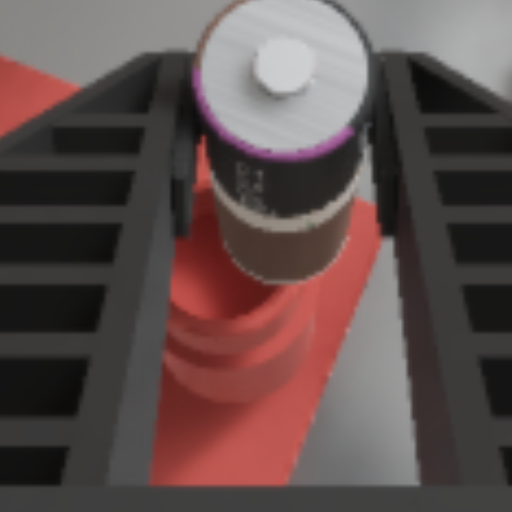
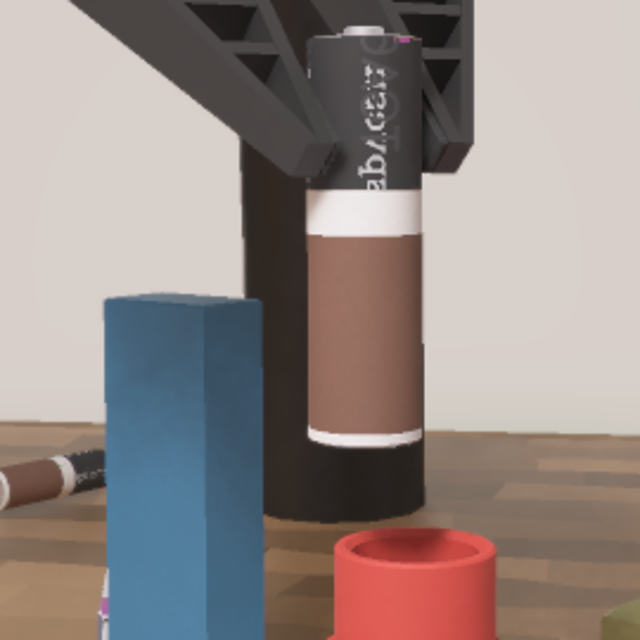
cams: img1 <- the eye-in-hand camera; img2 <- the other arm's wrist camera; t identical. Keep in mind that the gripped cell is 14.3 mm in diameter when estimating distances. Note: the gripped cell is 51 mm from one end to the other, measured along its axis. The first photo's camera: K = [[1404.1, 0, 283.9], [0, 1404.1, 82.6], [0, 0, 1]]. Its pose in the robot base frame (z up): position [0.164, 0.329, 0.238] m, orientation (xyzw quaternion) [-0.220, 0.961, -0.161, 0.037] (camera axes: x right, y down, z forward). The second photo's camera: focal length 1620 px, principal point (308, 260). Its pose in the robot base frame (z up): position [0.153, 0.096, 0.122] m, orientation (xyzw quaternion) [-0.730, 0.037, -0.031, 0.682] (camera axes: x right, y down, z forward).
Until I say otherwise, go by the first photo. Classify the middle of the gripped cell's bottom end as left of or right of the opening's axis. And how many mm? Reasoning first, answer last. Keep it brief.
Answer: Leading end at (284, 221), opening at (220, 250)
Gap along the axis ≈ 14.6 mm
Pushed straight in, it lands at (284, 249)
Its miss has a component of 63.8 px right
Scale that way ≈ 8.3 px/mm
Offset = 63.8 / 8.3 = 7.7 mm
=> right, 7.7 mm
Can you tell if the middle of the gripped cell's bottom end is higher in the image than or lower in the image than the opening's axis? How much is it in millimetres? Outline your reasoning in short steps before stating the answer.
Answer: Leading end at (284, 221), opening at (220, 250)
Gap along the axis ≈ 14.6 mm
Pushed straight in, it lands at (284, 249)
Its miss has a component of 1.4 px up in the image
Scale that way ≈ 8.17 px/mm
Offset = 1.4 / 8.17 = 0.2 mm
=> higher, 0.2 mm
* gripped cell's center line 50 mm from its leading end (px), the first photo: (284, 70)
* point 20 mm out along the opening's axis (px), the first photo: (212, 211)
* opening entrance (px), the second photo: (415, 544)
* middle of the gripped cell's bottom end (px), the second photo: (365, 438)
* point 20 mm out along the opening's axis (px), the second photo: (414, 390)
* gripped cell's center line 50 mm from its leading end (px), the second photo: (364, 37)
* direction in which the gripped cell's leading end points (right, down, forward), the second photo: [0.01, 1.00, 0.07]
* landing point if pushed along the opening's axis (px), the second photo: (365, 553)
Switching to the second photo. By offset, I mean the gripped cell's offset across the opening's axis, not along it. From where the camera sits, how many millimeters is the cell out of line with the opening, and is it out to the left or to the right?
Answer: 6.3 mm, to the left
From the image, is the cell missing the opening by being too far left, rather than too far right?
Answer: Yes
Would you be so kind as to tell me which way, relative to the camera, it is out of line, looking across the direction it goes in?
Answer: Toward the camera
